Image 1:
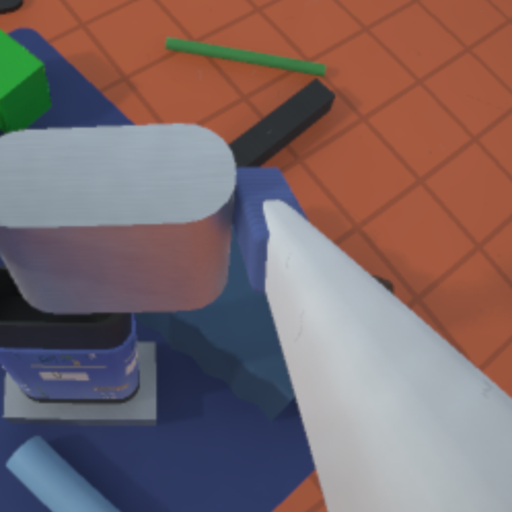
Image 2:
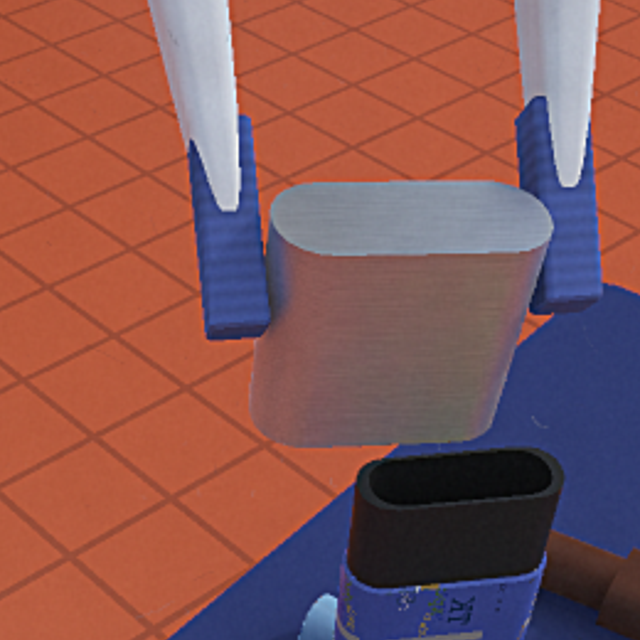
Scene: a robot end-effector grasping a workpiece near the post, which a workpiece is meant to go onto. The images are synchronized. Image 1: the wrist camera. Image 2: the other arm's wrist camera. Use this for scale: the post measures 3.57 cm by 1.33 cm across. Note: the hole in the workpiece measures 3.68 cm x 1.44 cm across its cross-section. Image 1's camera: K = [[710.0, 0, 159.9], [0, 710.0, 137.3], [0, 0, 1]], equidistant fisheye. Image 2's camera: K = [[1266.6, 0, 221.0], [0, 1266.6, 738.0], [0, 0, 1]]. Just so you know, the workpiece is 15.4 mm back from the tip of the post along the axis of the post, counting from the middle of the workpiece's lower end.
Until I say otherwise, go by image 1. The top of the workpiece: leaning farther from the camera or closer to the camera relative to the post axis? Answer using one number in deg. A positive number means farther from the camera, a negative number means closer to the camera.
4
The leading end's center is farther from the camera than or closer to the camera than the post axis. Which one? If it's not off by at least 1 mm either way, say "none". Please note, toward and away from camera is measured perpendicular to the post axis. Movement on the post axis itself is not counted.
closer
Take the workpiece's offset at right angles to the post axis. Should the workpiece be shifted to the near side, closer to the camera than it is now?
No
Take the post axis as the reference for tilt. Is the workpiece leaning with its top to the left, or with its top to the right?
Top to the left
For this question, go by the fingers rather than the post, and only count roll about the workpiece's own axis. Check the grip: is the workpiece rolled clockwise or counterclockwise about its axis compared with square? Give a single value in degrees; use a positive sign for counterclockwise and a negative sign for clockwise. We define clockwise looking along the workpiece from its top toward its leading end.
0
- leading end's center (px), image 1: (121, 270)
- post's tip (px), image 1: (43, 295)
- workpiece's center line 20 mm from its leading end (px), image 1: (110, 219)
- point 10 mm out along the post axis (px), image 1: (36, 278)
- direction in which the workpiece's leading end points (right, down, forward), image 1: [0.05, 0.58, 0.81]
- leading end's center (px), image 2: (371, 409)
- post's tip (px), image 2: (460, 477)
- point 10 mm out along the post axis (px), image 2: (470, 429)
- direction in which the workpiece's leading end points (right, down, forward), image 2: [-0.07, 0.57, 0.82]
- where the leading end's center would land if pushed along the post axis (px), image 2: (362, 484)
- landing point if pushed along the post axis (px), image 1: (124, 297)
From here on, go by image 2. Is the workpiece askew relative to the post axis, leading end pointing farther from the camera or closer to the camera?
farther
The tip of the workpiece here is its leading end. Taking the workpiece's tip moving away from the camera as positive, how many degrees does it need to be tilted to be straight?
-2°
